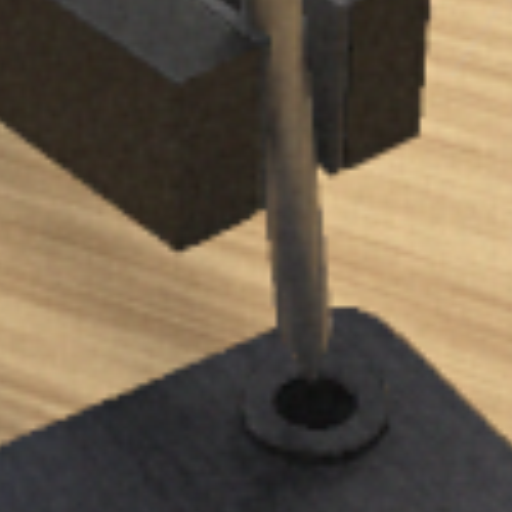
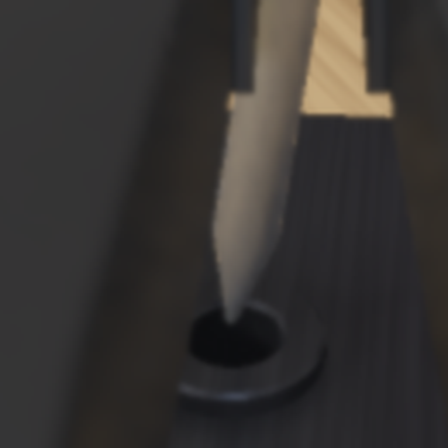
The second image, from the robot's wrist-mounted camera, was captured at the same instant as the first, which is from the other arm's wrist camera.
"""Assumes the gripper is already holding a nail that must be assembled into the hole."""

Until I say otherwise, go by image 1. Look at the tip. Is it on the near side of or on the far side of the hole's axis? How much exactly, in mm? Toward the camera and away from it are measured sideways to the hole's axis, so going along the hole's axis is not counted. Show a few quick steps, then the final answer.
Image 1: tip at (310, 379), hole at (314, 399)
Image 2: tip at (231, 319), hole at (233, 332)
Let g be the gap along the axis, d the offset away from image 1's camera, and s the offset to the right in image 1
s ≈ -0.6 mm
In image 1 it looks 2.1 mm out along the axis: 0.72 g + 0.69 d = 2.1
In image 2 it looks 1.0 mm out along the axis: 0.8 g - 0.43 d + 0.42 s = 1.0
Solving: g = 2.1 mm, d = 0.9 mm
=> 0.9 mm to the far side
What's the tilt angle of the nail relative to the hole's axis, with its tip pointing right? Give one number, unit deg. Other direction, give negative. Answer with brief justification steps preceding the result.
Tip at (310, 379)
50 mm back along its center line: (276, 54)
If it were straight, that would be at (334, 15)
The difference has a component of 54.6 px left
At about 10.21 px/mm, that's 54.6 / 10.21 = 5.3 mm
Its rear end leans asin(5.3 / 50) = 6° that way, so its tip points right
=> 6
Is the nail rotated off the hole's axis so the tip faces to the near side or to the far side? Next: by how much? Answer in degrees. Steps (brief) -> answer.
If it were straight, the nail would be seen about 47° from end-on
It's seen about 40° from end-on
Its rear end leans 47 - 40 = 7° to the near side, so its tip points to the far side
=> 7° to the far side
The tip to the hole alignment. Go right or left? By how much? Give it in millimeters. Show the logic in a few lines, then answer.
Tip at (310, 379), hole at (314, 399)
Gap along the axis ≈ 2.1 mm
Pushed straight in, it lands at (309, 393)
Its miss has a component of 5.7 px left
Scale that way ≈ 9.12 px/mm
Offset = 5.7 / 9.12 = 0.6 mm
=> 0.6 mm right
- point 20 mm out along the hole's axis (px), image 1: (323, 263)
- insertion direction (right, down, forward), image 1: [0.07, 0.72, 0.69]
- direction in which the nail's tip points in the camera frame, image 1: [0.19, 0.64, 0.75]
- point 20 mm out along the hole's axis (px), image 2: (231, 132)
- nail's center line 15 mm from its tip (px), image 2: (256, 170)
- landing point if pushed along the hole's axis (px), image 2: (231, 339)
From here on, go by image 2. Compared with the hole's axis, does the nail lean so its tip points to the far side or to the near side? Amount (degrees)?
0°
